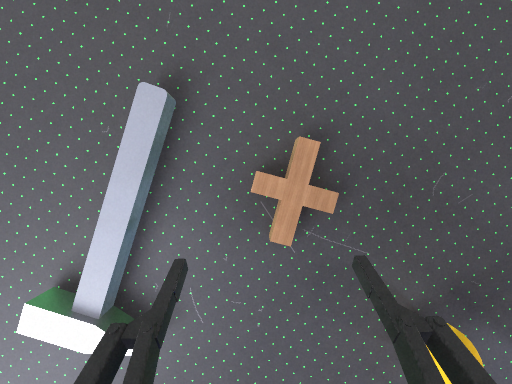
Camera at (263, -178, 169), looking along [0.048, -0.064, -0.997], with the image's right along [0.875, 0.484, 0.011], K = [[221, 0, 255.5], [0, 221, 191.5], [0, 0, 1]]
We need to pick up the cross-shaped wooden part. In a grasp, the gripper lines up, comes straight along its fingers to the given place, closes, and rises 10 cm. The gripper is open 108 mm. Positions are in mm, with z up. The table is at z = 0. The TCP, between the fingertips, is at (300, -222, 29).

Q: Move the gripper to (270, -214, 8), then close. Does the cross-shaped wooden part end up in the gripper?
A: No.
